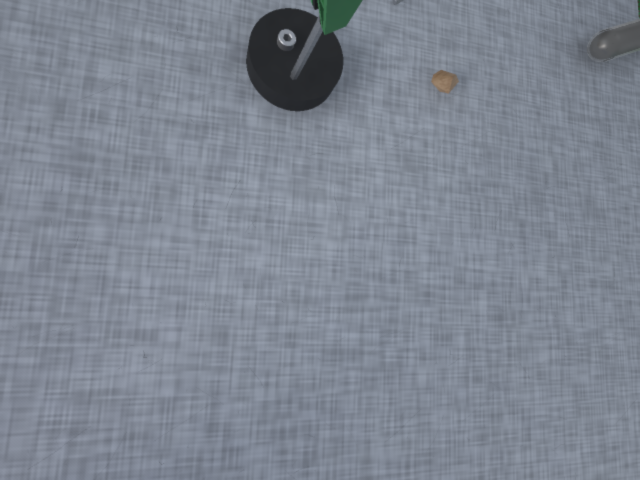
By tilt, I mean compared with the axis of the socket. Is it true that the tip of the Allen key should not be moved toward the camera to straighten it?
No
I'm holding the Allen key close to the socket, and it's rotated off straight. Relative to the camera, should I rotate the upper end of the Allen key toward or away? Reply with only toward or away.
away
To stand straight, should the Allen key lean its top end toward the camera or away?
away
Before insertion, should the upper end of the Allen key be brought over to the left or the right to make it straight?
left
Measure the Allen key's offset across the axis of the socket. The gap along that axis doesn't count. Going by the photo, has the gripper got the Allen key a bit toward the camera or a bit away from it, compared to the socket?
A bit toward the camera, 19.4 mm.
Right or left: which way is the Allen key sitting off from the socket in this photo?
right
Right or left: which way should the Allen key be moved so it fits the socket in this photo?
left
